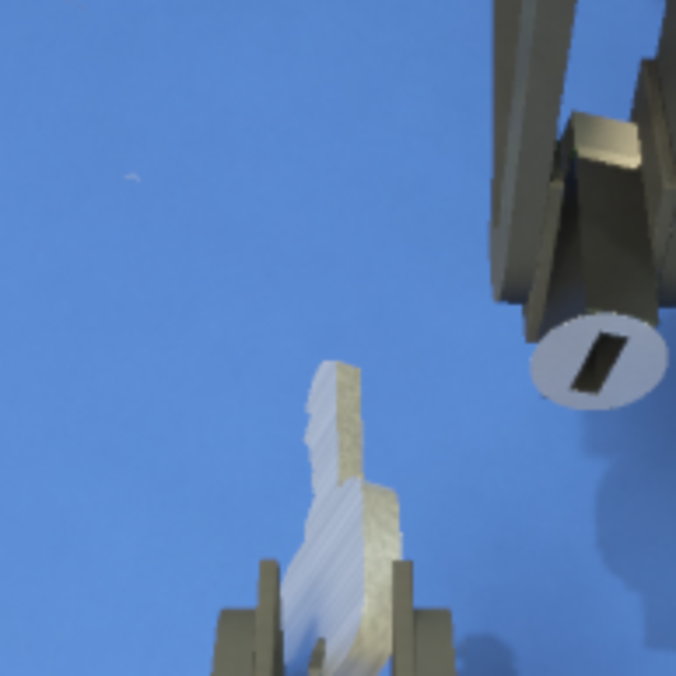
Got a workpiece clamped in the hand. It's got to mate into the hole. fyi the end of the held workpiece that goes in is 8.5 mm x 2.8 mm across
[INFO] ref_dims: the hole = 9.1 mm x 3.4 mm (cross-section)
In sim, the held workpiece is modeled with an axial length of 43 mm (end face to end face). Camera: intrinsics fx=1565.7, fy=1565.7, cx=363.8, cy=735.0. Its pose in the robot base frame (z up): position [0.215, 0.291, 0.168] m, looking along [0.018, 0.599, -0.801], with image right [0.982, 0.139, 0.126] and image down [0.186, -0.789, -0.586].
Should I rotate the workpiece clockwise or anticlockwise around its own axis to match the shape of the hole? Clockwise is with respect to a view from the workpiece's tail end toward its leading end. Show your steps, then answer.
Across its leading end, its midline runs from [318, 368] to [342, 376]
Matched to the hole, that would run from [317, 370] to [343, 374]
So it's rolled about 12° clockwise
So: anticlockwise

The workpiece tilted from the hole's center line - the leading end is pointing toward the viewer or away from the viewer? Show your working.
If it were straight, the workpiece would be seen about 47° from end-on
It's seen about 43° from end-on
Its tail end leans 47 - 43 = 4° toward the viewer, so its leading end points away from the viewer
So: away

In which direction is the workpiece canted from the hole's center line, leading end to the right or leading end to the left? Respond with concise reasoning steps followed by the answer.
Leading end at [330, 372]
30 mm back along its center line: [334, 589]
If it were straight, that would be at [320, 603]
The difference has a component of 15.3 px to the right
At about 10.3 px/mm, that's 15.3 / 10.3 = 1.5 mm
Its tail end leans asin(1.5 / 30) = 3° that way, so its leading end points to the left
So: left

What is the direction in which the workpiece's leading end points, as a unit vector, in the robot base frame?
[-0.17, 0.99, 0.03]

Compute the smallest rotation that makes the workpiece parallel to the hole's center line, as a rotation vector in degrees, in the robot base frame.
[4, 1, -2]

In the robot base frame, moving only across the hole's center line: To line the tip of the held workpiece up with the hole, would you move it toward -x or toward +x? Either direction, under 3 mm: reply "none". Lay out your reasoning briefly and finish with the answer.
Move to the right ≈ 28.5 mm, along [0.98, 0.11, 0.19]
Move away from the viewer ≈ 0.3 mm, along [0.17, 0.13, -0.98]
x: 28.5 × 0.98 + 0.3 × 0.17 = 28.0 mm
So: +x

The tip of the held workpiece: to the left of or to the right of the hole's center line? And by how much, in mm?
left, 28.5 mm
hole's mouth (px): [598, 363]
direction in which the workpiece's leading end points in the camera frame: [-0.02, -0.83, 0.56]
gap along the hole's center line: 0.3 mm
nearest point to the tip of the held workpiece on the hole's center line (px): [598, 365]
